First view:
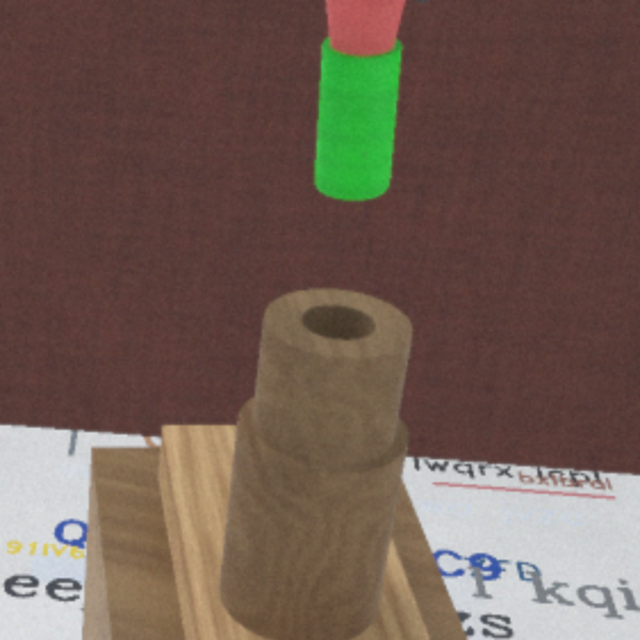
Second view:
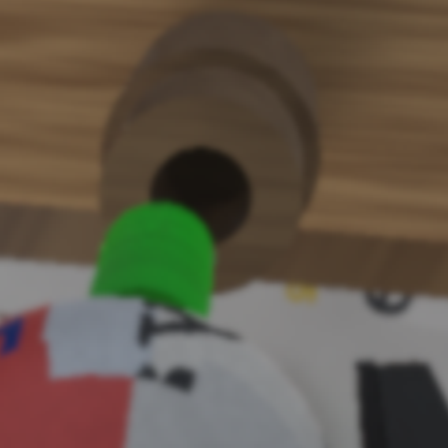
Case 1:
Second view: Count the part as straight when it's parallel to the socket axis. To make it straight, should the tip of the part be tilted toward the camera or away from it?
The tip should be tilted 4° away from the camera.

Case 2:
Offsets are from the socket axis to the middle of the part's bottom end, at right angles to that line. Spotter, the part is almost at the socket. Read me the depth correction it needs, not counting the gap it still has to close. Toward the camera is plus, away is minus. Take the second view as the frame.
+0.6 mm

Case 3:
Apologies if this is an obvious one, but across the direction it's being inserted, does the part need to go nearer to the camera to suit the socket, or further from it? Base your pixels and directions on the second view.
nearer

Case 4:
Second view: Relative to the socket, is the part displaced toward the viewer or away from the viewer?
Away from the viewer

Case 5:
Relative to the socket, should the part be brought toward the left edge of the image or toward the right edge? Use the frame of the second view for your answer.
It should be brought toward the right edge.

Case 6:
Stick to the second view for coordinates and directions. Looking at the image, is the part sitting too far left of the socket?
Yes

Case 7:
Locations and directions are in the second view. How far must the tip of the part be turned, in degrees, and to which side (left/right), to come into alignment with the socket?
2 degrees, right
